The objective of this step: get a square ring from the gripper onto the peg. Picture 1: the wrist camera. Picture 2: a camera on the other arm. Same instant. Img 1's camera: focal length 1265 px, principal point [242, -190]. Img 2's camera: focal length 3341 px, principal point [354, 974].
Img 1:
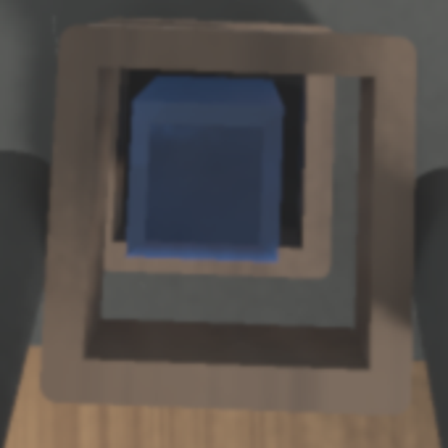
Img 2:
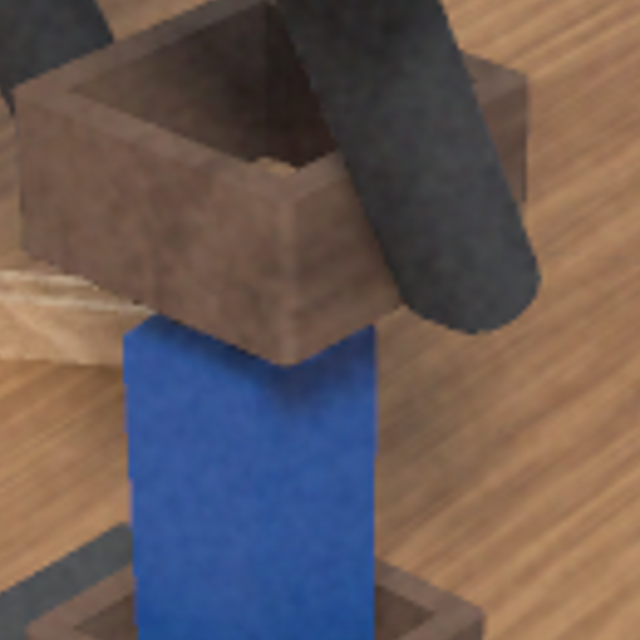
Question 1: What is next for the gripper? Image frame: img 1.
It's lined up and straight, so guide it straight on.
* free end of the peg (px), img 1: [204, 183]
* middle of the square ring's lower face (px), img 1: [232, 191]
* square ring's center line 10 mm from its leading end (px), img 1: [231, 207]
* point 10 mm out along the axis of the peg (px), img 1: [201, 199]
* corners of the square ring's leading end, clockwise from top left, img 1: [80, 22], [396, 34], [390, 367], [62, 355]
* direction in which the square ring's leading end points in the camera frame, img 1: [0.00, 0.16, 0.99]
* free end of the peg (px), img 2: [248, 311]
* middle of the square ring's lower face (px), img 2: [274, 245]
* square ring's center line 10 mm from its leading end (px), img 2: [273, 135]
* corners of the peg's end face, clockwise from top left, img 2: [153, 314], [244, 266], [343, 308], [252, 358]
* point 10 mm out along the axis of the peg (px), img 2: [246, 206]
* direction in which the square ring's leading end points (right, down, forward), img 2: [0.00, 0.77, 0.63]
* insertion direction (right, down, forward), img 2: [0.00, 0.77, 0.64]
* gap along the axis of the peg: 7.2 mm
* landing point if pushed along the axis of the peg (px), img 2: [275, 320]
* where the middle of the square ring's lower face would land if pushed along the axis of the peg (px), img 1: [232, 181]
